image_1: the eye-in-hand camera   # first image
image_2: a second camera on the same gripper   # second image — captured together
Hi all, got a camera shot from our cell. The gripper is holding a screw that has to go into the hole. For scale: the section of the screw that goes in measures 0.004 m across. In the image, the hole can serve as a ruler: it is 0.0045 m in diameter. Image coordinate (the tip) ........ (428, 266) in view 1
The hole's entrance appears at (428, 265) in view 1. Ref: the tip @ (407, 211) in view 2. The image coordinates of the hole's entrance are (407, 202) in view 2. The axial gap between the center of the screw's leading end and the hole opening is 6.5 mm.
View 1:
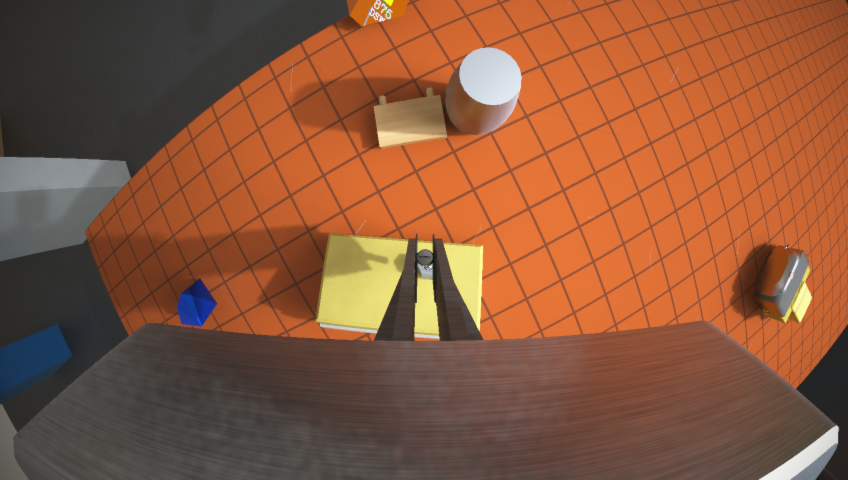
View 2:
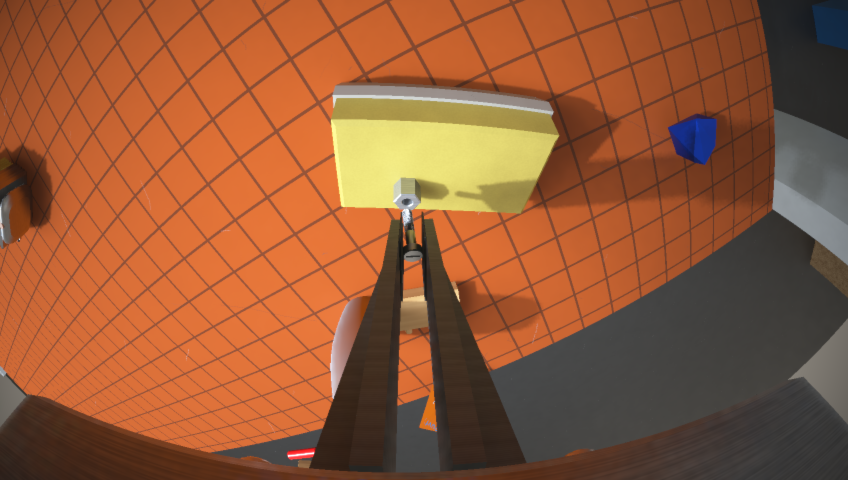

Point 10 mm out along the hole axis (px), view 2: (407, 221)
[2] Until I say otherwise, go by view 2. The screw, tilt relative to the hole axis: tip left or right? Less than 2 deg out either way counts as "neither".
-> Left
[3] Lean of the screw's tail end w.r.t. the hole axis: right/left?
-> Right
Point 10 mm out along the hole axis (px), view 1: (428, 260)
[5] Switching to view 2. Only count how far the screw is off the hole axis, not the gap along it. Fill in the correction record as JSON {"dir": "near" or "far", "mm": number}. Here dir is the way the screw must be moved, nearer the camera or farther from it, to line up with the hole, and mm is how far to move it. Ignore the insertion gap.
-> {"dir": "far", "mm": 1.9}
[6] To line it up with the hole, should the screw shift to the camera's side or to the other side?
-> the other side
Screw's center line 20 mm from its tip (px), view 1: (425, 258)
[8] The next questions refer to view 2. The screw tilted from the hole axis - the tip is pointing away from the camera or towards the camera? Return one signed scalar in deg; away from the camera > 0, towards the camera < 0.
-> +5
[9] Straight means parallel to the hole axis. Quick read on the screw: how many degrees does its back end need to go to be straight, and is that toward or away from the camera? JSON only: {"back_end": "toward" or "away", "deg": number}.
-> {"back_end": "away", "deg": 5}
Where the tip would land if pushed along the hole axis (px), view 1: (428, 269)
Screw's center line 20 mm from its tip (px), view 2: (412, 251)
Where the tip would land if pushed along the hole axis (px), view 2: (407, 199)
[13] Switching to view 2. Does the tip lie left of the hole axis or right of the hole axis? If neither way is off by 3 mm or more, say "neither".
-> neither
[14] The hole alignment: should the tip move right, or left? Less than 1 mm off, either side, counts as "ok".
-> ok
